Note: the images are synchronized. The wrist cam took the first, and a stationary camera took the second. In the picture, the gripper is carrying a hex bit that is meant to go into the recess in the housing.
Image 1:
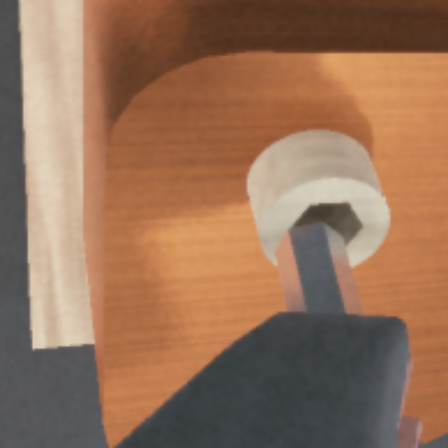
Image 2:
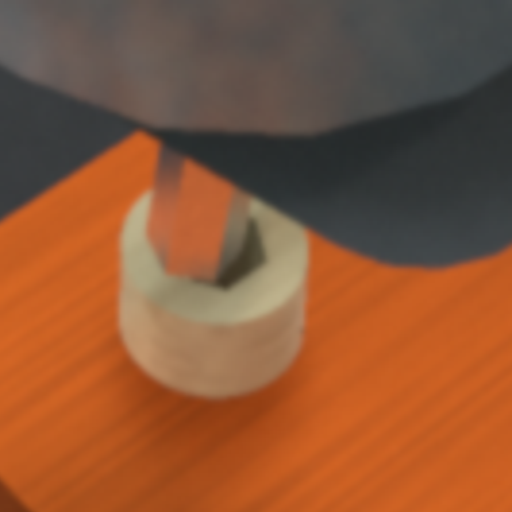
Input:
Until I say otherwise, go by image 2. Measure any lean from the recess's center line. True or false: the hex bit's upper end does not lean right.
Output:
false
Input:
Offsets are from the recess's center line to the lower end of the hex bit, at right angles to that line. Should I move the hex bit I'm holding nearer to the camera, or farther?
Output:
I should move it farther.
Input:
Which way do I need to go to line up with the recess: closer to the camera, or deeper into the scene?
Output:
Deeper into the scene.
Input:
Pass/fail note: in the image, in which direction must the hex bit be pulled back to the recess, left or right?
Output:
Right
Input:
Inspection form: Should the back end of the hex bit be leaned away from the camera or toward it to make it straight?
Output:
The back end should be leaned 5° away from the camera.
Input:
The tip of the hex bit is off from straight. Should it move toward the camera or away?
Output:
toward
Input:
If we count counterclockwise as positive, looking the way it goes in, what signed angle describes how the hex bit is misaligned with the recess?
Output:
13°
